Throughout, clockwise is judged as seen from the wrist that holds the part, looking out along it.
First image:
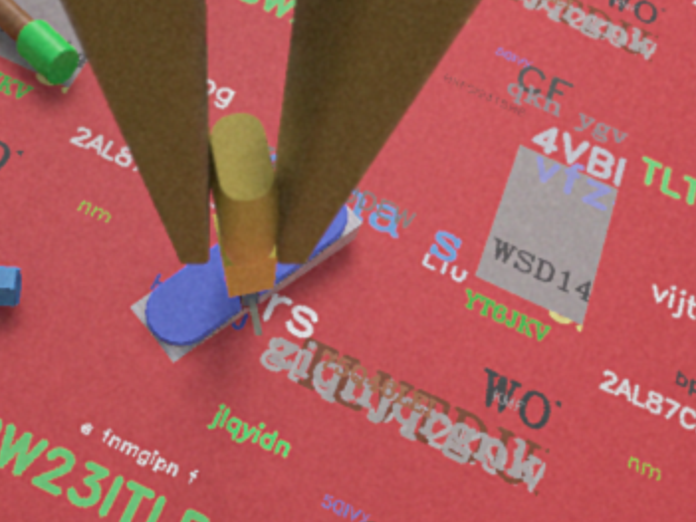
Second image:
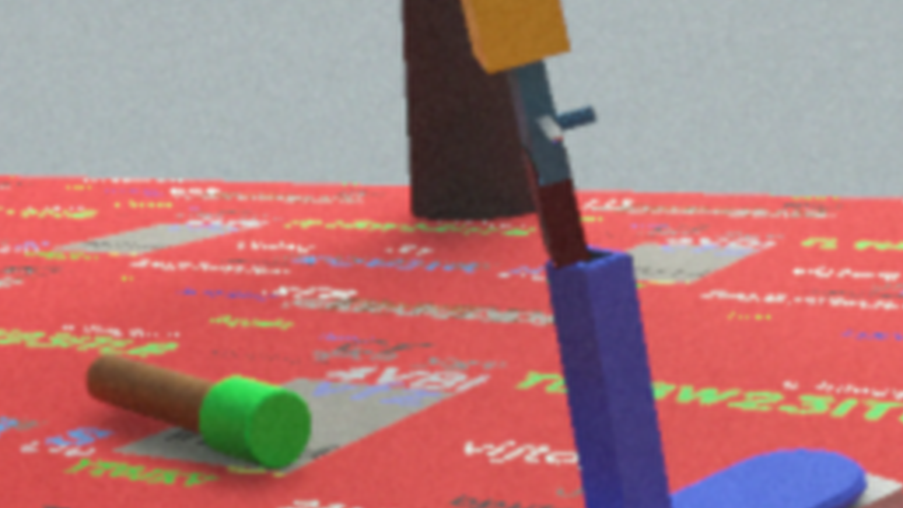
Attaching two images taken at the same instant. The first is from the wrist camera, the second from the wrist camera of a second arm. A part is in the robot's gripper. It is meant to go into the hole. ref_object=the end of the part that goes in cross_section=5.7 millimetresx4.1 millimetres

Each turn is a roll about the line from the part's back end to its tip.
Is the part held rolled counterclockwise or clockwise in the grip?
counterclockwise
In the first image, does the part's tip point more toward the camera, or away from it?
away
